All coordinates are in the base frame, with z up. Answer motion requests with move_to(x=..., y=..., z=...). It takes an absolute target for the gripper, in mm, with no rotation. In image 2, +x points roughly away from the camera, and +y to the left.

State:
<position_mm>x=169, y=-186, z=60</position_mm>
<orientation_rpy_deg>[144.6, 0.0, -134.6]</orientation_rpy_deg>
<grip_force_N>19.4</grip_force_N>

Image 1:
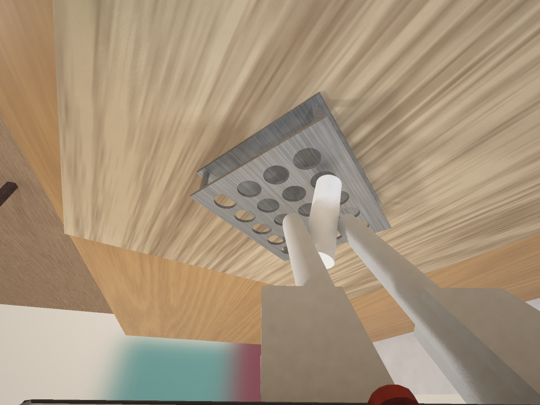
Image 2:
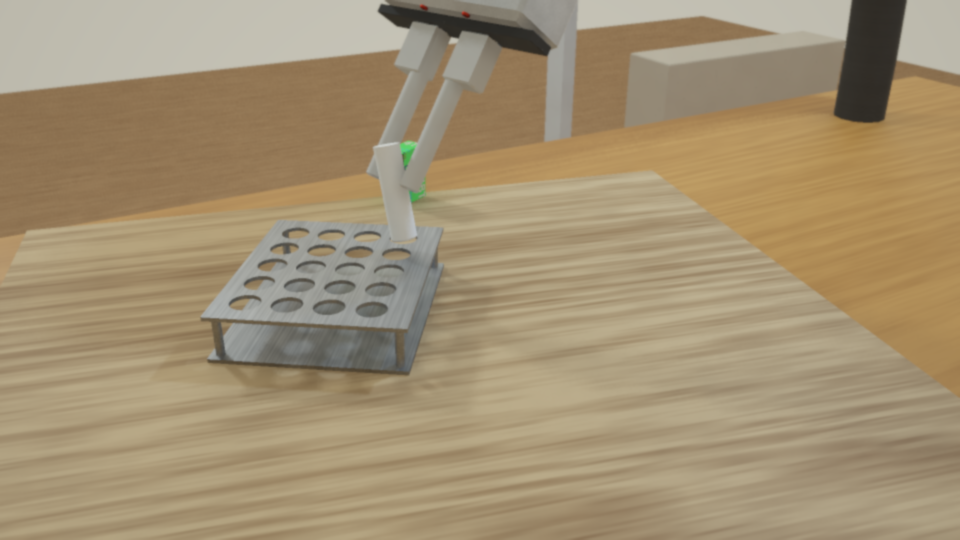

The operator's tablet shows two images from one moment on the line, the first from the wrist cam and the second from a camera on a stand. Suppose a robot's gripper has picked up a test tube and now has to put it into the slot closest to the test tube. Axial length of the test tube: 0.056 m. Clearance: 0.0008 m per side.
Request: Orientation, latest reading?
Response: [144.6, 0.0, -134.6]
